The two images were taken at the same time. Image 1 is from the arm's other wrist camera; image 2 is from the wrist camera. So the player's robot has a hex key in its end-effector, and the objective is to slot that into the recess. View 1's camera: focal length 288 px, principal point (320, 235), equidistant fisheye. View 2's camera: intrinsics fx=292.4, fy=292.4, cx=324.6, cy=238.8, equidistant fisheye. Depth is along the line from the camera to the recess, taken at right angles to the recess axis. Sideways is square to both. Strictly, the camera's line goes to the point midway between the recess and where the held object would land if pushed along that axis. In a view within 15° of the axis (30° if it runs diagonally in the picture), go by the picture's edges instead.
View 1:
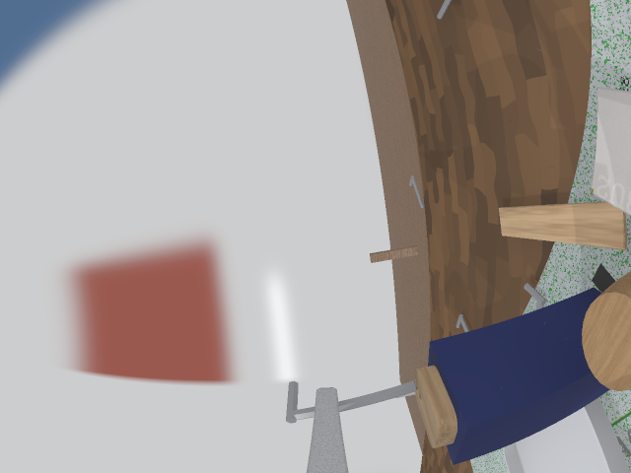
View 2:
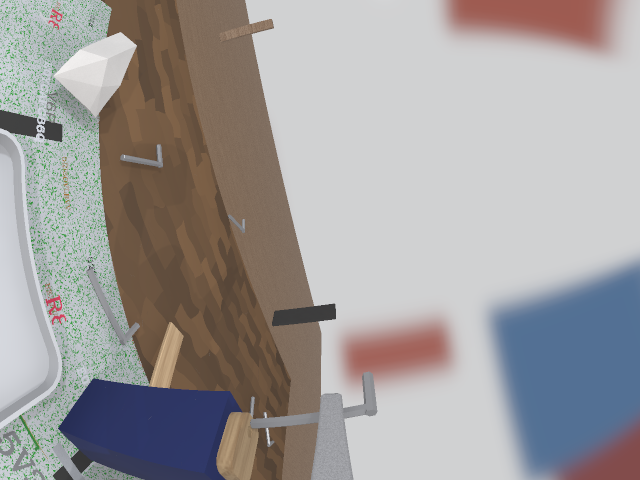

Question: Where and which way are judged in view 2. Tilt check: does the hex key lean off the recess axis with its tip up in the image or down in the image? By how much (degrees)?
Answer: 3.9° down

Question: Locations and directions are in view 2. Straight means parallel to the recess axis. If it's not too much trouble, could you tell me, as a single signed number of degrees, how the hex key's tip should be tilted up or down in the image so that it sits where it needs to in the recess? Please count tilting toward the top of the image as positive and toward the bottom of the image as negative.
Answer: +3.9°

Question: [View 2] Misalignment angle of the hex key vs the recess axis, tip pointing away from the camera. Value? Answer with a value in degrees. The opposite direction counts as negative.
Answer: 7.9

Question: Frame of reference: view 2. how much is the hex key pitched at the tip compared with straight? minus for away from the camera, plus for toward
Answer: -7.9°

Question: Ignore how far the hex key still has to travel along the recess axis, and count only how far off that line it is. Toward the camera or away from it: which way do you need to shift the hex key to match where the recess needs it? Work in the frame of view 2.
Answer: Toward

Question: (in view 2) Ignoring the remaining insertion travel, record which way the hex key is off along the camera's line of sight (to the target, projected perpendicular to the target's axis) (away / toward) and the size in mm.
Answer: Away, 2.3 mm

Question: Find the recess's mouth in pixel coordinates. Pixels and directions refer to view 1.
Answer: (419, 393)

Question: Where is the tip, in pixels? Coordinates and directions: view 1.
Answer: (415, 385)

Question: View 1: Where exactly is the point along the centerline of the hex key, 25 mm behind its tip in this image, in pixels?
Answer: (359, 402)

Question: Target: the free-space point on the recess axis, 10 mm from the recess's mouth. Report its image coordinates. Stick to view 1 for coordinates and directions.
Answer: (396, 398)

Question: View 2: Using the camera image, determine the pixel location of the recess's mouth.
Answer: (249, 431)

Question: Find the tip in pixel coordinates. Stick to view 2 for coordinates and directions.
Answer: (252, 423)

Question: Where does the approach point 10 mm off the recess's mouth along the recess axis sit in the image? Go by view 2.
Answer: (270, 432)

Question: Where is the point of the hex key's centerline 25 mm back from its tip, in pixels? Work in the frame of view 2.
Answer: (301, 419)

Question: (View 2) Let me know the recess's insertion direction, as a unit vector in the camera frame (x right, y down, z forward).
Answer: [-0.98, 0.15, 0.08]

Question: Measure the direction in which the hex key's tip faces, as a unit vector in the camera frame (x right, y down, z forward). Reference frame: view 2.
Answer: [-0.95, 0.29, 0.15]

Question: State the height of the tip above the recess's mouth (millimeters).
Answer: 0.5

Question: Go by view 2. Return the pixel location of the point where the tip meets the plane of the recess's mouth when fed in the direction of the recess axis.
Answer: (251, 423)

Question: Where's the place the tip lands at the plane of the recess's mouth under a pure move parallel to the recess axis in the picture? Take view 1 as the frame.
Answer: (416, 385)
